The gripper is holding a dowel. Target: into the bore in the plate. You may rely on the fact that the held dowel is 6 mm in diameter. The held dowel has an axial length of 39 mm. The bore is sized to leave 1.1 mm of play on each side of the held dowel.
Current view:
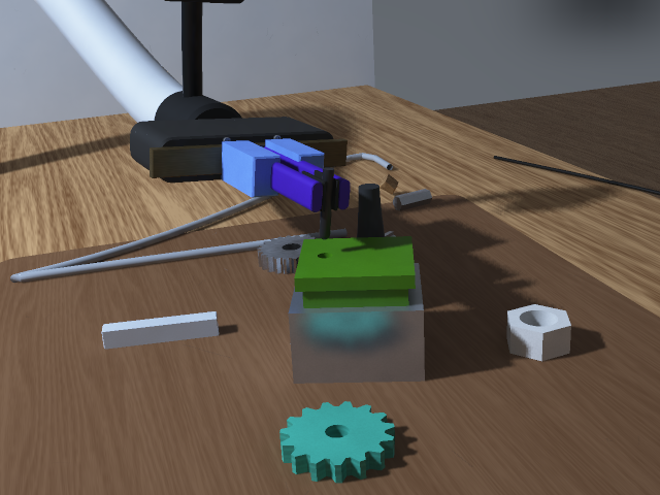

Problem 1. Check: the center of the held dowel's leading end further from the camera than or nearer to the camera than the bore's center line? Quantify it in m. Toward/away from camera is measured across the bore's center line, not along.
further, 0.0034 m
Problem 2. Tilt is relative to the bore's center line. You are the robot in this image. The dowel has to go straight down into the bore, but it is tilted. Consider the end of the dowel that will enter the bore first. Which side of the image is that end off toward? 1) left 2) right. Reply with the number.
1
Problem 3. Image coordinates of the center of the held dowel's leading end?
(324, 239)
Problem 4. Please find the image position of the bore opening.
(324, 255)
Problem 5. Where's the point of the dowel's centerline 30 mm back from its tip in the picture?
(327, 185)
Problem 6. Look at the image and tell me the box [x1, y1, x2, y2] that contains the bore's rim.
[317, 252, 332, 258]
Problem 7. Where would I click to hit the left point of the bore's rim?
(317, 255)
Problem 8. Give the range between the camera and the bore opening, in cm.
46.8 cm
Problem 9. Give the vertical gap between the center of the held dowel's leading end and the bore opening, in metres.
0.0079 m
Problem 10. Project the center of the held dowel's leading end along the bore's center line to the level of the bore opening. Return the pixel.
(325, 253)
